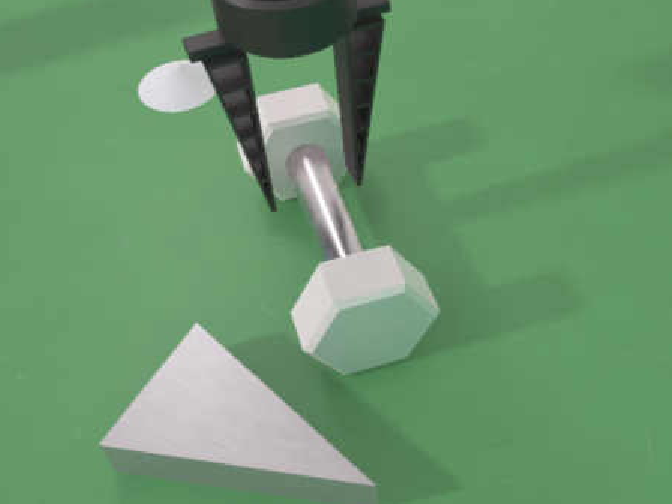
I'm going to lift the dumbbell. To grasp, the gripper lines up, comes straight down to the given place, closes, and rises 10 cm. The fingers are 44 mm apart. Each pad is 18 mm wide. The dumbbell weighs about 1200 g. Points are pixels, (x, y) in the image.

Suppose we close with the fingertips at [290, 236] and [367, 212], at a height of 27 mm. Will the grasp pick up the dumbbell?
Yes
